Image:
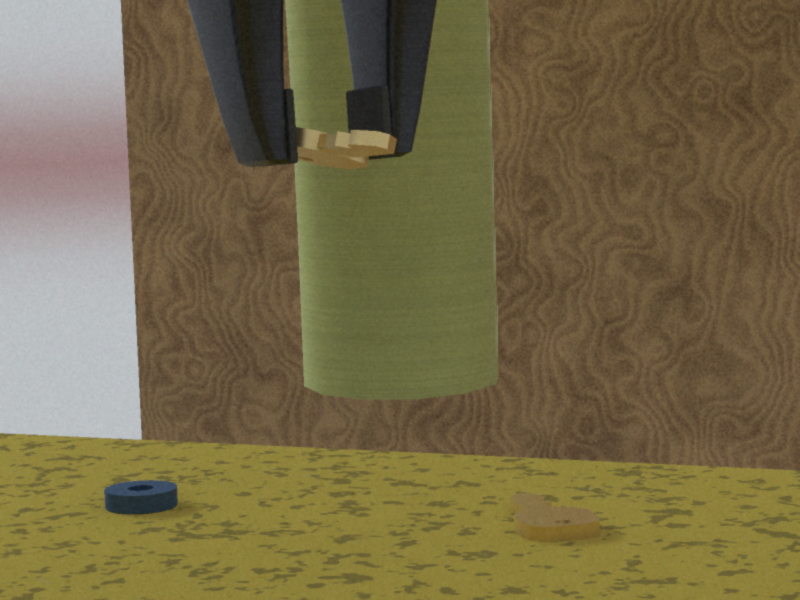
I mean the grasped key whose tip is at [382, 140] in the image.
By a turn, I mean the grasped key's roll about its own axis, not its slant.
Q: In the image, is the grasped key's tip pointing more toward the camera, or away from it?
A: Toward
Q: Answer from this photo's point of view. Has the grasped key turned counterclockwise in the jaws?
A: No
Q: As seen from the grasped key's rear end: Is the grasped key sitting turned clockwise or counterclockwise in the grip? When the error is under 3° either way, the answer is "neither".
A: Counterclockwise
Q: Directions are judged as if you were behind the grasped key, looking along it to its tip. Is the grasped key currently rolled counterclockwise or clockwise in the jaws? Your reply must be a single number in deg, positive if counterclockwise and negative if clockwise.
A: +16
